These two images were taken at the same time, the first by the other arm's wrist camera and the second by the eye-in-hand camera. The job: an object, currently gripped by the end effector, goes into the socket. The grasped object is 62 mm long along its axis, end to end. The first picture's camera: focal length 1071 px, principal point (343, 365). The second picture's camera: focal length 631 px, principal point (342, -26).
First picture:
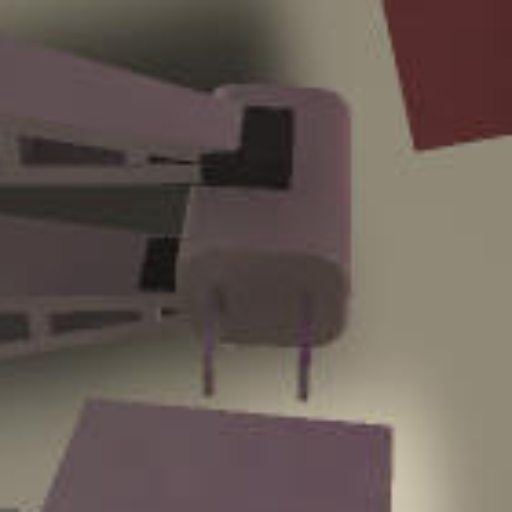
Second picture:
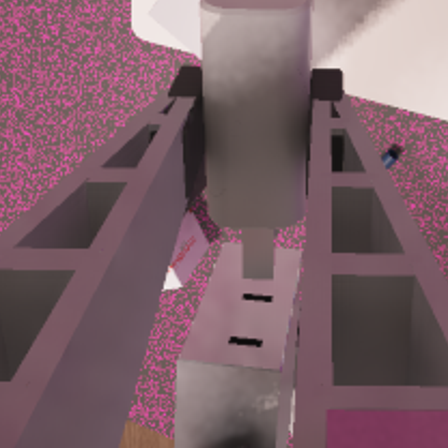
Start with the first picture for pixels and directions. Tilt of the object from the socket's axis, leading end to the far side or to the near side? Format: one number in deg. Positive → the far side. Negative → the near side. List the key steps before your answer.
Leading end at (255, 384)
30 mm back along its center line: (268, 246)
If it were straight, that would be at (292, 241)
The difference has a component of 10.3 px to the far side
At about 4.98 px/mm, that's 10.3 / 4.98 = 2.1 mm
Its back end leans asin(2.1 / 30) = 4° that way, so its leading end points to the near side
Answer: -4
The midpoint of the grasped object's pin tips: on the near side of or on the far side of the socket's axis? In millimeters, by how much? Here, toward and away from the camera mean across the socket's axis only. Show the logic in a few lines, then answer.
The first picture: leading end at (255, 384), socket at (196, 448)
The second picture: leading end at (261, 255), socket at (251, 318)
Let g be the gap along the axis, d the offset away from the first picture's camera, and s the offset to the right in the first picture
s ≈ 5.1 mm
In the first picture it looks 10.3 mm out along the axis: 0.79 g - 0.61 d + 0.01 s = 10.3
In the second picture it looks 1.3 mm across the axis (right is positive): -0.99 d - 0.12 s = 1.3
Solving: g = 11.5 mm, d = -1.9 mm
Answer: 1.9 mm to the near side
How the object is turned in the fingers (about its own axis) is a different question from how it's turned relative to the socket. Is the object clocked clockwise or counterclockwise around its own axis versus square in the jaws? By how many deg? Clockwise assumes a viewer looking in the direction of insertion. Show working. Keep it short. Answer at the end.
Across its leading end, its midline runs from (201, 381) to (308, 387)
Square in the fingers, that would run from (201, 381) to (308, 387)
So it's rolled about 0°
Answer: 0°
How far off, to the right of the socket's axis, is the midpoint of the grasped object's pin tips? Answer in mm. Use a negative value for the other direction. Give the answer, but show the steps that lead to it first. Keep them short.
Leading end at (255, 384), socket at (196, 448)
Gap along the axis ≈ 11.4 mm
Pushed straight in, it lands at (238, 450)
Its miss has a component of 40.7 px right
Scale that way ≈ 7.98 px/mm
Offset = 40.7 / 7.98 = 5.1 mm
Answer: 5.1
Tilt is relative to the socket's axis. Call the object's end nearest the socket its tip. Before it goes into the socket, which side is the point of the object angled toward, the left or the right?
It's angled toward the right.
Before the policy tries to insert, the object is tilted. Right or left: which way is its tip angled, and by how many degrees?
Right, 7 degrees
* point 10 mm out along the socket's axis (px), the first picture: (213, 391)
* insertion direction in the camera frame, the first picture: [-0.13, 0.71, -0.69]
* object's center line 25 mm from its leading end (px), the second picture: (261, 157)
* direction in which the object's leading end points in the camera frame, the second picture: [-0.04, 0.95, 0.32]
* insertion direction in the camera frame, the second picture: [-0.08, 0.98, 0.20]
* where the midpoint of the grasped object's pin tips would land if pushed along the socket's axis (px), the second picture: (258, 300)
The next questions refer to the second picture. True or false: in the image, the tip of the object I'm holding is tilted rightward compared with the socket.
True
